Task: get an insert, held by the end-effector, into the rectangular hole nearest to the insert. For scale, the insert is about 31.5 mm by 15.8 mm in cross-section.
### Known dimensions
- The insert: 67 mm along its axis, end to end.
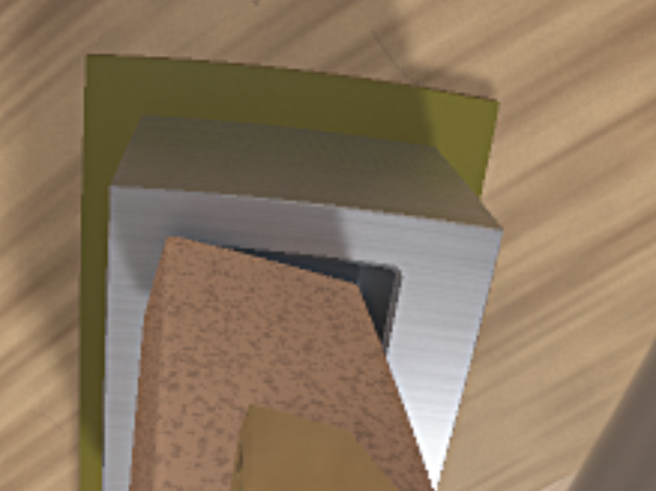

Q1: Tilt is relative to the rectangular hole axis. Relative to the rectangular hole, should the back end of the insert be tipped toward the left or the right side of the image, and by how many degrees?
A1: Toward the left side, 2 degrees
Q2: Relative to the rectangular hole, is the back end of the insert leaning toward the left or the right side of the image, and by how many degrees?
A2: Toward the right side, 2 degrees
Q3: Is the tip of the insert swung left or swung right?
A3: It's swung left.
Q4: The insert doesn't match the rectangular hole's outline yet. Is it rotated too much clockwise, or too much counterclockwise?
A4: It's rotated too much clockwise.
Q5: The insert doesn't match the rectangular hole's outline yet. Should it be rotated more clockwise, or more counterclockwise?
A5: It should be rotated more counterclockwise.
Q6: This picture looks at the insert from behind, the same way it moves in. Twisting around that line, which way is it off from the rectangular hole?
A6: Clockwise.
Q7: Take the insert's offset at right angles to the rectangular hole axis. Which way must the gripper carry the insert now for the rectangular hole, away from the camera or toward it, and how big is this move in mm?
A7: Away from the camera, 2.3 mm.
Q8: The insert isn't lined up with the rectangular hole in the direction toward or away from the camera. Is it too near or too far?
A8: Too near
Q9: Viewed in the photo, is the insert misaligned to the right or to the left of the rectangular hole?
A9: Left
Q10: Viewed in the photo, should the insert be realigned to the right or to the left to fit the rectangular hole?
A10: Right
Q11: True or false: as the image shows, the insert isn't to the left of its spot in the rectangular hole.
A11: False
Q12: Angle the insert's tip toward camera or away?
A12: away
